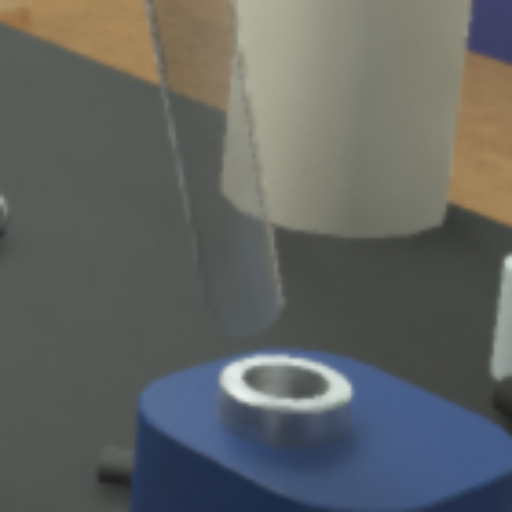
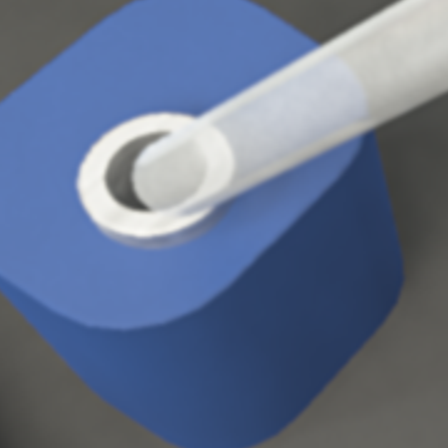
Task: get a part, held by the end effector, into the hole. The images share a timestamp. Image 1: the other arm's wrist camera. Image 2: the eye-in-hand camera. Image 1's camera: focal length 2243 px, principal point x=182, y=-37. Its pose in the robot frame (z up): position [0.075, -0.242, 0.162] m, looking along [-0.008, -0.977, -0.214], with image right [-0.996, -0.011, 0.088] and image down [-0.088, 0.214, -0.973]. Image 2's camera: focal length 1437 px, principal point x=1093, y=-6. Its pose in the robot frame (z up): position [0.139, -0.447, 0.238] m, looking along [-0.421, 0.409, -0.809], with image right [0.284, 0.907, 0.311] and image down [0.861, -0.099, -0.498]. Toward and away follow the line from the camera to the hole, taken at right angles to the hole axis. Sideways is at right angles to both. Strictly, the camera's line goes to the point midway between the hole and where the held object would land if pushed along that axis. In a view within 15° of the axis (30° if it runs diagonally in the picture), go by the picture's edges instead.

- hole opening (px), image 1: x=286, y=381
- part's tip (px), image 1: x=243, y=304
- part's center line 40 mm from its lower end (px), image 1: x=199, y=50
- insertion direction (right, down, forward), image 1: [-0.09, 0.97, 0.21]
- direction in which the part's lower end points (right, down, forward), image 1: [0.13, 0.72, 0.68]
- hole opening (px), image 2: x=156, y=171
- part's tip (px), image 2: x=178, y=177
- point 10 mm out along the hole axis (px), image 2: x=136, y=134
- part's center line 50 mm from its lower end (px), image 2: x=421, y=48
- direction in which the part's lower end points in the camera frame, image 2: [-0.78, 0.30, 0.55]
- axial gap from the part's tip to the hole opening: 10 mm
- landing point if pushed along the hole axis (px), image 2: x=197, y=213
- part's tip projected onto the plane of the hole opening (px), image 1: x=235, y=390
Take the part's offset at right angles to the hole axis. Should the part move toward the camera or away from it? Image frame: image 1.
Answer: away
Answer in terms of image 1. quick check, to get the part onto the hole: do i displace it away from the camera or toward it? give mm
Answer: away from the camera, 4 mm
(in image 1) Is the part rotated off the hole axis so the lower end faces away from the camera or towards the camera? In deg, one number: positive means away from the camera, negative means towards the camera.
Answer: 32
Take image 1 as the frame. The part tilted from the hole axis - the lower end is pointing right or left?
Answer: right
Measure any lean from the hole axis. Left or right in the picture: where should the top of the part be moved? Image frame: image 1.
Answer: Right
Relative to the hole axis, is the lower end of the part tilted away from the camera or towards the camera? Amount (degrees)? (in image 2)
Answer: away, 23°
